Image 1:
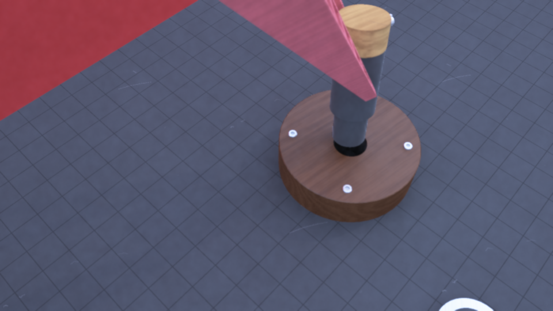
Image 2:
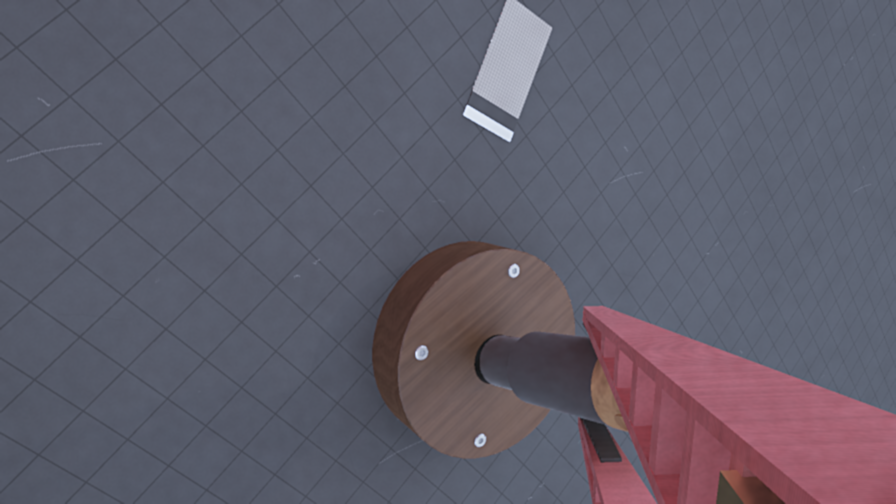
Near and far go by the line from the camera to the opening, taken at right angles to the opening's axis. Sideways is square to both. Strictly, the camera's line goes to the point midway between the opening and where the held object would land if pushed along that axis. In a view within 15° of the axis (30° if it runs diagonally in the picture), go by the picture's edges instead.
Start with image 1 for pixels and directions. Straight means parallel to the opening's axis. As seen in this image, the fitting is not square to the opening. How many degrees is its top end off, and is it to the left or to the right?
3.0 degrees, to the left

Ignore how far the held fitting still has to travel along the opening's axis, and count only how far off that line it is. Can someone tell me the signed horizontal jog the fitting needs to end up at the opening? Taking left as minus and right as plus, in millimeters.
+1.8 mm

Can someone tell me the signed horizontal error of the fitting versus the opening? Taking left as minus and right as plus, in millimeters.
-1.8 mm

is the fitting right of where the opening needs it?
no

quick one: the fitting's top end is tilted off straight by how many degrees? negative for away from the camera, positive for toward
-10.7°

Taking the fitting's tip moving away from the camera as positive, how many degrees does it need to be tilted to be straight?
10.7°

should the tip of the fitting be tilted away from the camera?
yes

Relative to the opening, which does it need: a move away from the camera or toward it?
toward
